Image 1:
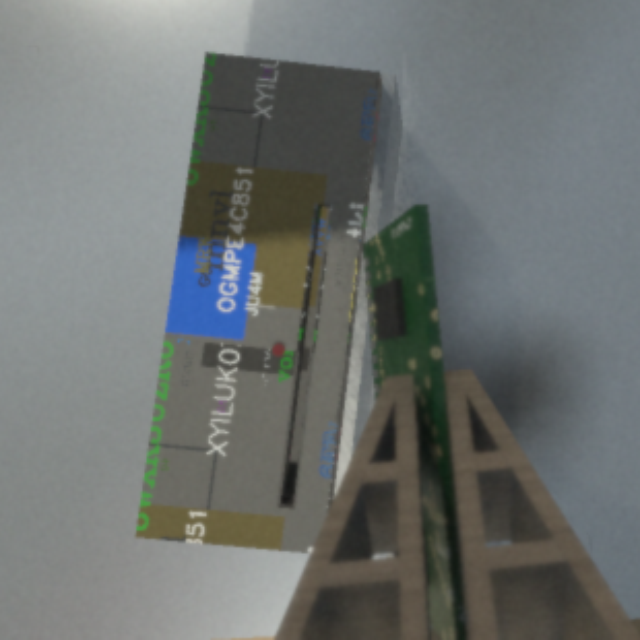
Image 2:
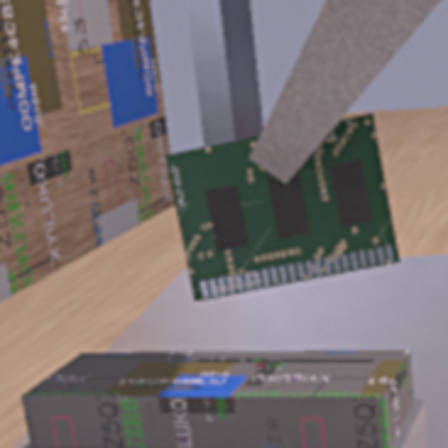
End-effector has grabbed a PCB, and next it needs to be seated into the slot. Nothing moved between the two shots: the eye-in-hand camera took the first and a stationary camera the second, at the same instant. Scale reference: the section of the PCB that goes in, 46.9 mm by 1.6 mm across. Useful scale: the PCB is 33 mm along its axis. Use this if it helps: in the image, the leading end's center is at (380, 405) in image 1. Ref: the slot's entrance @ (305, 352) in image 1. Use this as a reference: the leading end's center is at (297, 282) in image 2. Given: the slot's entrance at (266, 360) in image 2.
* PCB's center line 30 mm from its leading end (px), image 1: (435, 414)
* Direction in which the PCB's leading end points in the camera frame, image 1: [-0.29, 0.25, 0.92]
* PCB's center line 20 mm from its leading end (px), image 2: (279, 192)
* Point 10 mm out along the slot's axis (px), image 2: (261, 315)
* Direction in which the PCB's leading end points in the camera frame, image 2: [0.19, 0.98, 0.09]
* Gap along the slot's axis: 13.8 mm
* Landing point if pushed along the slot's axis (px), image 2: (302, 341)
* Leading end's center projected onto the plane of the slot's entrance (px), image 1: (384, 389)

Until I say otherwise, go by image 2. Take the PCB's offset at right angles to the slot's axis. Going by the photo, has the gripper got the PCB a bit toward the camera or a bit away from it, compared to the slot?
A bit away from the camera, 11.3 mm.

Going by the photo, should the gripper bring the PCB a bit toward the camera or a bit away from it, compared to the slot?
A bit toward the camera, 11.3 mm.

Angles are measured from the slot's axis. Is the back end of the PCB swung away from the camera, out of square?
Yes

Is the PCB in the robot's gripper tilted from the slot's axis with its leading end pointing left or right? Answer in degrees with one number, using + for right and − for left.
5.0

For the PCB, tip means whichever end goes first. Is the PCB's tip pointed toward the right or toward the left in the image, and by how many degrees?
Toward the right, 5.0°

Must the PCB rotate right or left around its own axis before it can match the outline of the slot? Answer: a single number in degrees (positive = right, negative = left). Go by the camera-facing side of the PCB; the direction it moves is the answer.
-10.9

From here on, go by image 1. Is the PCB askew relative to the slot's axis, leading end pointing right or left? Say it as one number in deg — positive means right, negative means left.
-14.1

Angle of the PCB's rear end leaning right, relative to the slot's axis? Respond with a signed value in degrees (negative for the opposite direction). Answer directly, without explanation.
14.1
